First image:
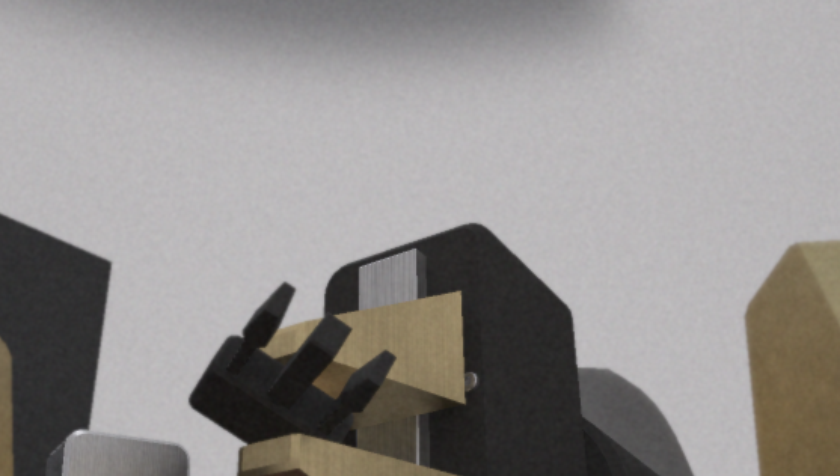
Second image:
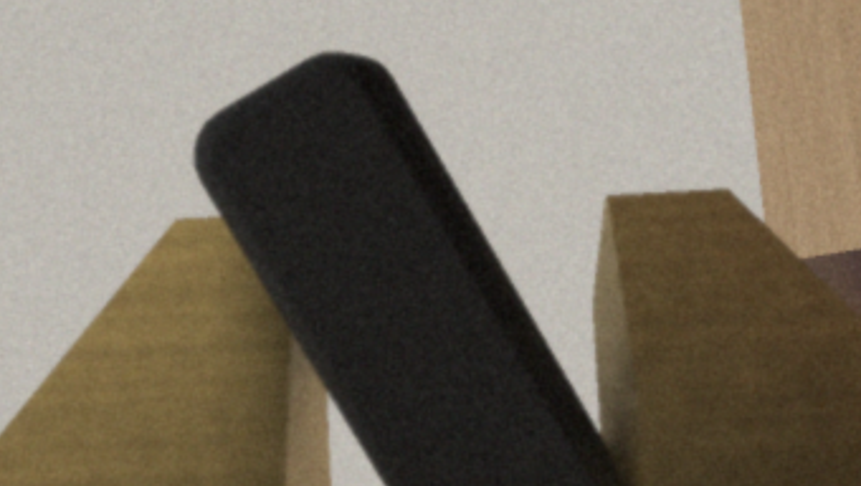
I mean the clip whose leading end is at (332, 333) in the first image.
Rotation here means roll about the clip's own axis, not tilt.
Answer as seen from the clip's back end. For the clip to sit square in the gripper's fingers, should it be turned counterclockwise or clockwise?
Clockwise
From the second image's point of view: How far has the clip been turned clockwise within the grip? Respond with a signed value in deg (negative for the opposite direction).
-27
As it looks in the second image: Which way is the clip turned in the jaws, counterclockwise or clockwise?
Counterclockwise
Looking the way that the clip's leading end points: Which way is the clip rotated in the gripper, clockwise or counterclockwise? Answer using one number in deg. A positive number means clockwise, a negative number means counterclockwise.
-27
